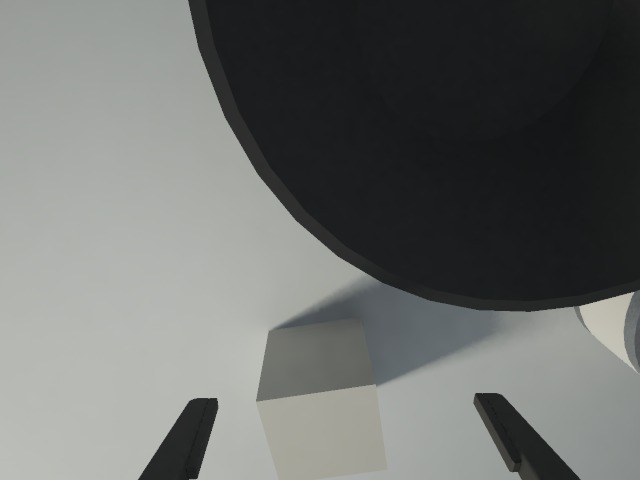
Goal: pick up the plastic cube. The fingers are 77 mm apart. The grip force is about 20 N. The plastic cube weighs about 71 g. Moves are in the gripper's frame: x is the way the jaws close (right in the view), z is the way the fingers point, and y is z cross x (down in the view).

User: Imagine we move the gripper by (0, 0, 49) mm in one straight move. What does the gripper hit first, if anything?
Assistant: Nothing

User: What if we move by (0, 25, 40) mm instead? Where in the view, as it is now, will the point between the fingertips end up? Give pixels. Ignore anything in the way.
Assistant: (336, 373)

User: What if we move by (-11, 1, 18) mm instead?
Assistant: (311, 362)

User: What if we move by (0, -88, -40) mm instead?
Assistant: (397, 68)

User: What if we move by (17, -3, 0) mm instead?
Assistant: (403, 390)
